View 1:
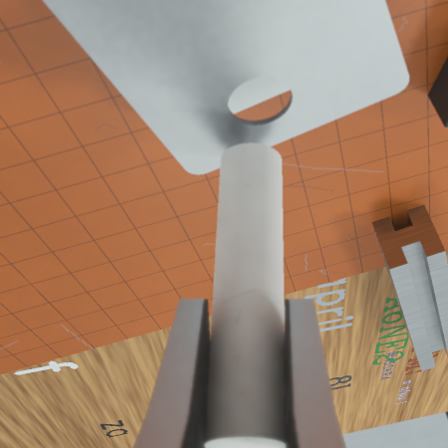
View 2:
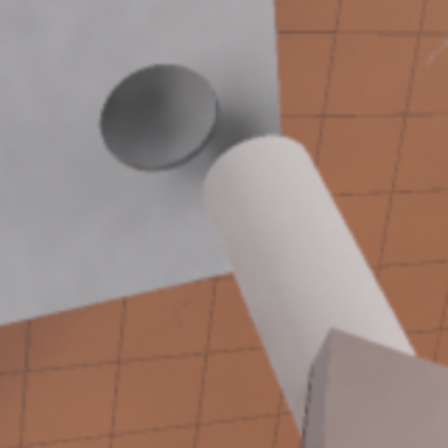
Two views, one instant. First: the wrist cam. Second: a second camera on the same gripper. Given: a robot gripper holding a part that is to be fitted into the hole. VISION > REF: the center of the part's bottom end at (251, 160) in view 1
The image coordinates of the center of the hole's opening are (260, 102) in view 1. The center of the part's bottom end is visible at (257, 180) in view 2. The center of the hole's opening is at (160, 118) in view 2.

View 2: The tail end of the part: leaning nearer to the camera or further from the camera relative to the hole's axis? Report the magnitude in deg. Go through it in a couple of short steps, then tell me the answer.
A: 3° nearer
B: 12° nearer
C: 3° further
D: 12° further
If it were straight, the part would be seen about 33° from end-on
It's seen about 45° from end-on
Its tail end leans 45 - 33 = 12° further from the camera, so its tip points nearer to the camera
So: D
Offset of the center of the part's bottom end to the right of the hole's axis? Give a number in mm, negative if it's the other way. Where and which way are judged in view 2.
8.0
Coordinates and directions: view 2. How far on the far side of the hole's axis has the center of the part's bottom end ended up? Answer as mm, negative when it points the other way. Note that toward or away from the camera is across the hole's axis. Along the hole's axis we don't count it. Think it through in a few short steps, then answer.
View 2: tip at (257, 180), hole at (160, 118)
View 1: tip at (251, 160), hole at (260, 102)
Let g be the gap along the axis, d the offset away from view 2's camera, and s the offset to the right in view 2
s ≈ 8.0 mm
In view 2 it looks 13.8 mm out along the axis: 0.47 g + 0.88 d - 0.04 s = 13.8
In view 1 it looks 14.4 mm out along the axis: 0.7 g + 0.37 d + 0.61 s = 14.4
Solving: g = 7.1 mm, d = 12.2 mm
So: 12.2
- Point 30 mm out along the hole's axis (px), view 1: (285, 193)
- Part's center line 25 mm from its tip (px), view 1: (249, 247)
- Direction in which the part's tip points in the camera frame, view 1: [0.00, -0.79, 0.62]
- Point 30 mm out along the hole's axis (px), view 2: (210, 225)
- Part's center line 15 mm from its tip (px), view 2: (291, 253)
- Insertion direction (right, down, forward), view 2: [-0.38, -0.36, 0.85]
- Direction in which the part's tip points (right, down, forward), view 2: [-0.40, -0.55, 0.73]
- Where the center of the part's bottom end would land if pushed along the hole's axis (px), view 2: (244, 158)
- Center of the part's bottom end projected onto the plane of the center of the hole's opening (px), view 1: (246, 141)
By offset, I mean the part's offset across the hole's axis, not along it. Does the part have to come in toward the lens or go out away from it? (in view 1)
in
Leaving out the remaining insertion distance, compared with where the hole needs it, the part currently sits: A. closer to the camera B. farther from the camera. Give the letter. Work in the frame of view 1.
B
